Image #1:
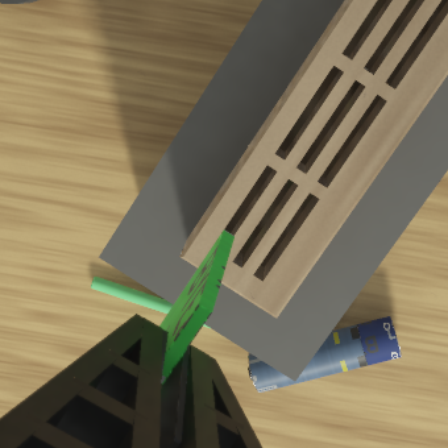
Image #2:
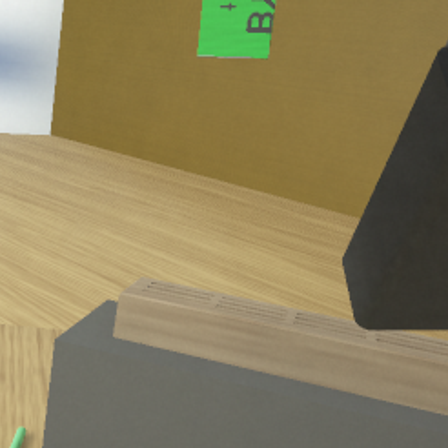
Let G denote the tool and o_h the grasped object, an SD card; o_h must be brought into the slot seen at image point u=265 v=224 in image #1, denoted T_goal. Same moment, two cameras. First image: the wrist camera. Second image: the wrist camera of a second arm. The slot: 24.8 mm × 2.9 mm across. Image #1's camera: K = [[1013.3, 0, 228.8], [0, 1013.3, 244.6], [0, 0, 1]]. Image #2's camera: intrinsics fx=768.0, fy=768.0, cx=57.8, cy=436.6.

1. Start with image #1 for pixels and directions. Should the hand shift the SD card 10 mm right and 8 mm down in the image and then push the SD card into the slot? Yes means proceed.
No. Swing the SD card's back end 2.2° right and 4.3° up in the image, pivoting on its leading end. Then make that move, and push it straight in.

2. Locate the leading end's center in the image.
(190, 290)

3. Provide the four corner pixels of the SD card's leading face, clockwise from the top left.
(224, 228), (235, 235), (159, 348), (148, 341)

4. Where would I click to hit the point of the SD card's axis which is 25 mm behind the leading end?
(167, 354)

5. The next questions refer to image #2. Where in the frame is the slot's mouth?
(178, 292)

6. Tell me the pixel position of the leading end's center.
(232, 57)

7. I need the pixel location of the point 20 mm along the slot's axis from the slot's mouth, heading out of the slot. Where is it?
(188, 239)

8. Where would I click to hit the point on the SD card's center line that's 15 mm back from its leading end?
(238, 8)

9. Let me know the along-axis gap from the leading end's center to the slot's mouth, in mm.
80 mm

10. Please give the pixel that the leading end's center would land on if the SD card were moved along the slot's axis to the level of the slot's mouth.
(188, 285)

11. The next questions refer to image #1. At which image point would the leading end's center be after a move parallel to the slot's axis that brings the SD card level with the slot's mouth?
(222, 192)

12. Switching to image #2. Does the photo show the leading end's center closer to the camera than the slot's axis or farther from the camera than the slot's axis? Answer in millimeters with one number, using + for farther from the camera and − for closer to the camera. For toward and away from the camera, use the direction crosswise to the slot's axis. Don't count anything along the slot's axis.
12

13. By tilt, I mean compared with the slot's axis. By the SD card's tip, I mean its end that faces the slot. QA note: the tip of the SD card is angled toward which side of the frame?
Right

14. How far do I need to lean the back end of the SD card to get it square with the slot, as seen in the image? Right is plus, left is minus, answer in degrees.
4.9°
